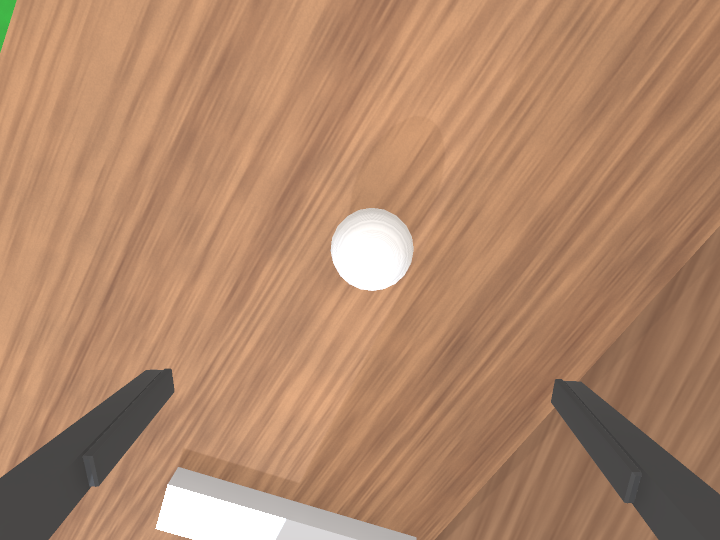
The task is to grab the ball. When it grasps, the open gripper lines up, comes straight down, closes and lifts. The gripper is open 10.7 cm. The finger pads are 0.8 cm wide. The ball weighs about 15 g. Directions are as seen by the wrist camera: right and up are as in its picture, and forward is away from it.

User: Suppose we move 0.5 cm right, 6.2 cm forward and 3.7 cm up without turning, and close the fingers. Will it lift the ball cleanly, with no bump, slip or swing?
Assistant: Yes.

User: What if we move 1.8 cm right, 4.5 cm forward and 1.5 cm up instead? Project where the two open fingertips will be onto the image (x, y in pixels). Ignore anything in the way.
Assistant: (272, 311) and (543, 318)

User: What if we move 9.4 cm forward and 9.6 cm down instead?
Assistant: (258, 513) and (463, 519)
